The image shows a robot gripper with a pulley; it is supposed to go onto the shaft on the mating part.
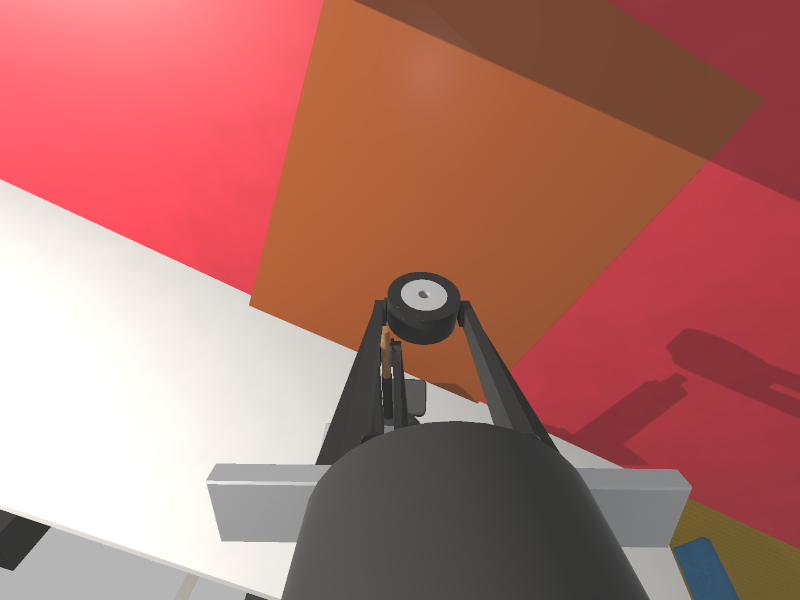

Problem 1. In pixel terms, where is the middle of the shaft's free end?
(384, 329)
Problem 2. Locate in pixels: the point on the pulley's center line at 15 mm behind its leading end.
(423, 299)
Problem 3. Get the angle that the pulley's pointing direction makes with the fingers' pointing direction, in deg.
69°
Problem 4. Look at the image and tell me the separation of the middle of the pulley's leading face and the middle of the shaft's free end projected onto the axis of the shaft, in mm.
8 mm
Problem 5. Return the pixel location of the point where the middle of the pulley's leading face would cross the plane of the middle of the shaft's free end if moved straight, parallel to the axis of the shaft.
(420, 328)
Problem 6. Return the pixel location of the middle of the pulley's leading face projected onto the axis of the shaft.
(384, 320)
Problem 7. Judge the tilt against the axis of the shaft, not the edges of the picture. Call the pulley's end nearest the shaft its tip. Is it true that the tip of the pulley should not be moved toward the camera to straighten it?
Yes
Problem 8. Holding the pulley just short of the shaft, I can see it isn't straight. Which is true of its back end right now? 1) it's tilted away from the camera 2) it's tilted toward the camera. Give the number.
1
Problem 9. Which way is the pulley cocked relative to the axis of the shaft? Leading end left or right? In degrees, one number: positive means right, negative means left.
-3
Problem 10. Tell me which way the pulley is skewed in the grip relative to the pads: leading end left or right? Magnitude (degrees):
Left, 3°
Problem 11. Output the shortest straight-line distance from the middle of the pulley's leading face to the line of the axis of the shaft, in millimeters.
21 mm
